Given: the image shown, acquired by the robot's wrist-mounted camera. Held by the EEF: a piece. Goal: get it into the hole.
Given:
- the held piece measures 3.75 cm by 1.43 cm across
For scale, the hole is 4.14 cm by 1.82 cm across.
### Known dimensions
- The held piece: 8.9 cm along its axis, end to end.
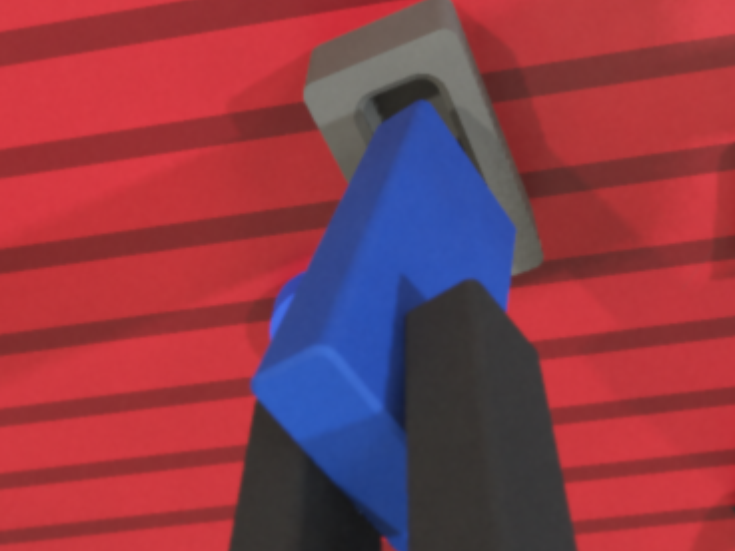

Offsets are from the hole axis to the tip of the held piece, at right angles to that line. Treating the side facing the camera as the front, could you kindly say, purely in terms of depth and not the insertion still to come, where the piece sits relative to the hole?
In front of it

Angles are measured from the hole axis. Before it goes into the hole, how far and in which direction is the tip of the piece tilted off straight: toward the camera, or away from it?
5° away from the camera

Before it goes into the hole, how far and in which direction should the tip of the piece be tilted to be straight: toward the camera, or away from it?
5° toward the camera

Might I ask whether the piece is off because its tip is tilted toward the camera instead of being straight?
No

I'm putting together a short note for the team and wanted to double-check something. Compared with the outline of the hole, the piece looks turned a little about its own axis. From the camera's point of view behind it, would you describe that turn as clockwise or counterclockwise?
Counterclockwise

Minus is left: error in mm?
4.0 mm

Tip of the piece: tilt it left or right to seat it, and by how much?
Left by 9°
